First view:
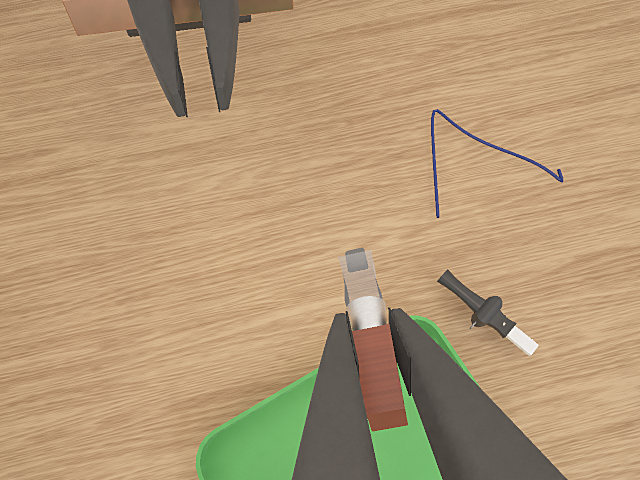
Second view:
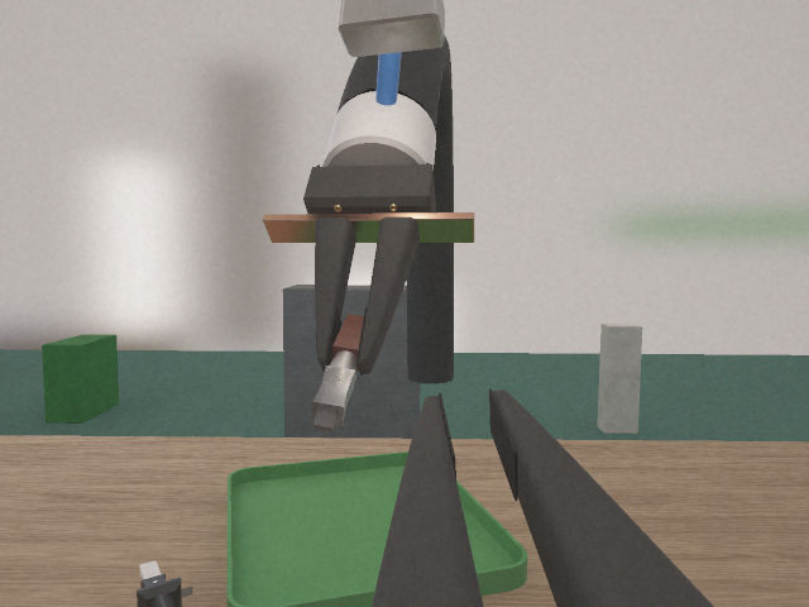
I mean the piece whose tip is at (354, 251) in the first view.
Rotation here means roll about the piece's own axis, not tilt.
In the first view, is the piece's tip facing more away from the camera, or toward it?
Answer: away
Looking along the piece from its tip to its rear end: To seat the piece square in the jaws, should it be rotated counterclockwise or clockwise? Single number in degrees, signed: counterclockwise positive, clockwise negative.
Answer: 10
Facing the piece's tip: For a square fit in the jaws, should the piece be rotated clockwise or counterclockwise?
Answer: counterclockwise
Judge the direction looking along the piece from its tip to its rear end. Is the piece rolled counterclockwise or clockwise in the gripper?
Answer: clockwise
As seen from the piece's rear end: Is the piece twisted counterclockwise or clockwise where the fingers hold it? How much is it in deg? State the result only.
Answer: counterclockwise, 10°
